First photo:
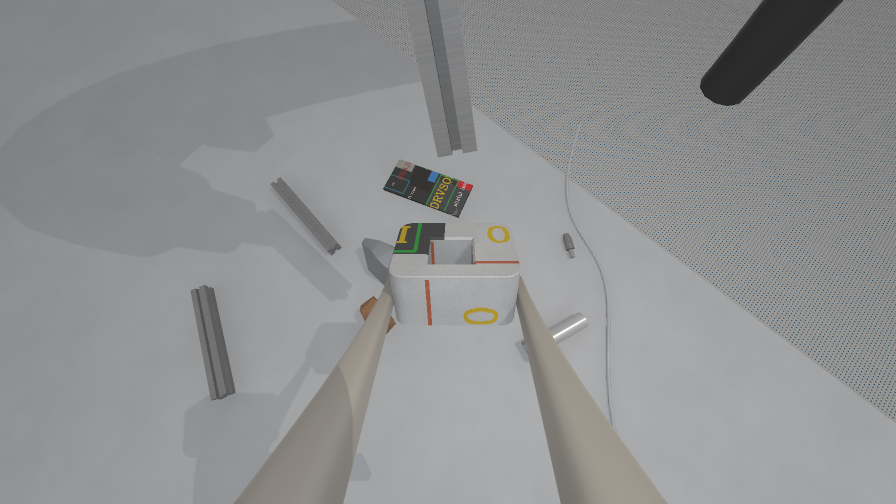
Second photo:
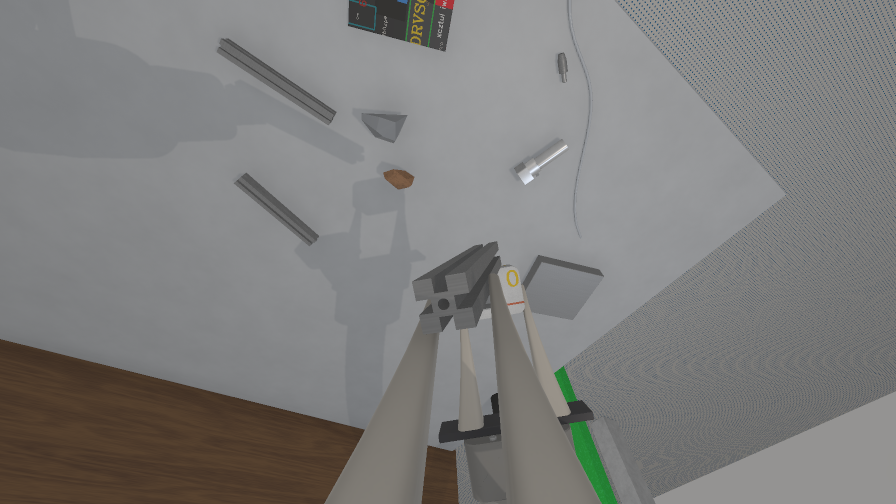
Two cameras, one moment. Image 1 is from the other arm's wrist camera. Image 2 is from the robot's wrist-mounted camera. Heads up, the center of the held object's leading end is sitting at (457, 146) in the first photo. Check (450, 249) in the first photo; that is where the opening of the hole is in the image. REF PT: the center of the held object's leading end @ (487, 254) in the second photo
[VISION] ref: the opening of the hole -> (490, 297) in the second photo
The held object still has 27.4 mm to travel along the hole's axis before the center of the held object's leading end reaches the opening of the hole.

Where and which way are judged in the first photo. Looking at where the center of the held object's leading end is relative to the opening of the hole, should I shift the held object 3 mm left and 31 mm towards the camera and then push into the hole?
Not yet. Swing the held object's back end 9.4 deg right and 3.5 deg away from the camera, pivoting on its tip. Then make that move, and guide it straight in.
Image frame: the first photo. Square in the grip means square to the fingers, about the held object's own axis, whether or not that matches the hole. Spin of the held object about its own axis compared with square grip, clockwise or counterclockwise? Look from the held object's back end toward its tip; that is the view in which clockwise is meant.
counterclockwise
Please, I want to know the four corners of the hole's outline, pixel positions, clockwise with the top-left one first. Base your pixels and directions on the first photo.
(430, 238), (471, 238), (473, 263), (427, 263)
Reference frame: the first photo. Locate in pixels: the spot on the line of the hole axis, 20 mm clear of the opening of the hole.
(449, 199)
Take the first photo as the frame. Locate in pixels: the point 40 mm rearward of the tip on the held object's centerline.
(436, 23)
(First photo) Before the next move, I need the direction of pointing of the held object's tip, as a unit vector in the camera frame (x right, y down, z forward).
[0.16, 0.77, 0.62]
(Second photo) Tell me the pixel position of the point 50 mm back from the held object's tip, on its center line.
(478, 265)
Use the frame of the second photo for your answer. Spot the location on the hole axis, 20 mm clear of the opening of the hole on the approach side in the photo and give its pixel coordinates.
(492, 301)
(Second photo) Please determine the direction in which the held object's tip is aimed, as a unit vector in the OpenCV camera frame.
[0.18, -0.10, 0.98]
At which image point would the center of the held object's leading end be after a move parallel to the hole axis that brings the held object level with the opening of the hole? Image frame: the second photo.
(485, 254)
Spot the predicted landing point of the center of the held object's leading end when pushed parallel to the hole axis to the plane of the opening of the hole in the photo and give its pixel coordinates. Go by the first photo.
(457, 209)
